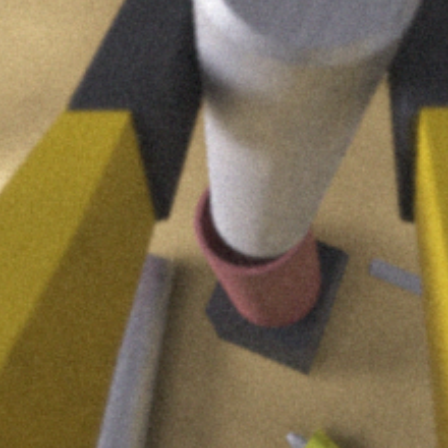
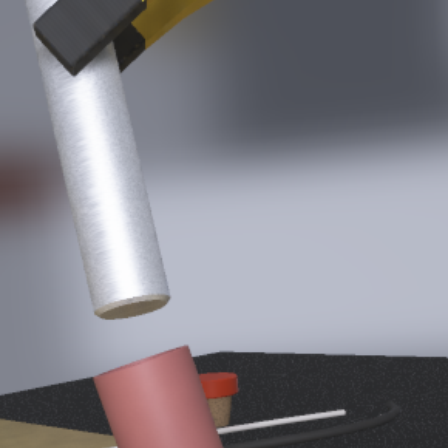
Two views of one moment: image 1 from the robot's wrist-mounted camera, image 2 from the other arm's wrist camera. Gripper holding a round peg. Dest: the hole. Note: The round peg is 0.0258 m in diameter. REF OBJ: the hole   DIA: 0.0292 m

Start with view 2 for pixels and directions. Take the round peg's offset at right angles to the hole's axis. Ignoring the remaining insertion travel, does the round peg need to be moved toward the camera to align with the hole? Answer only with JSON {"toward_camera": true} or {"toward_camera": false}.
{"toward_camera": true}

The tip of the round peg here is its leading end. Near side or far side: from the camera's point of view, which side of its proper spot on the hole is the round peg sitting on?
Far side

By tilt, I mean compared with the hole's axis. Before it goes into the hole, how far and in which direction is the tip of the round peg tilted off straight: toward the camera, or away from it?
10° toward the camera

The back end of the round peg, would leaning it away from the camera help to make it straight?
No

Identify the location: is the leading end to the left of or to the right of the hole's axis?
Right

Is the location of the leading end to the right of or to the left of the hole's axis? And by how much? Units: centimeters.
Right, 0.34 cm

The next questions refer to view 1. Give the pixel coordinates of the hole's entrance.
[251, 216]

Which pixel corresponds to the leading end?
[263, 207]

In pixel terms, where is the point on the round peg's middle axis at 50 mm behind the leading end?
[275, 143]

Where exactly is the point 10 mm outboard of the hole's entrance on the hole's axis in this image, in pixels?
[246, 203]

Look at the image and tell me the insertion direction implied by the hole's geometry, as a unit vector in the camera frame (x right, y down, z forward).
[0.08, 0.50, 0.86]

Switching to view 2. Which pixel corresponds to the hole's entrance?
[140, 360]

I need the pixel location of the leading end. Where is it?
[133, 310]

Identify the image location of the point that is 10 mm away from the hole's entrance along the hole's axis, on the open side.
[130, 331]

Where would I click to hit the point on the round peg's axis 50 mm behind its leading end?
[100, 164]

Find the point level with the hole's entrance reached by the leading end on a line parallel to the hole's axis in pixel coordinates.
[149, 357]

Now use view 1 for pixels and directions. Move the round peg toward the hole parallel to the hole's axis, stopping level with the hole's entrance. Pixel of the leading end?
[270, 228]
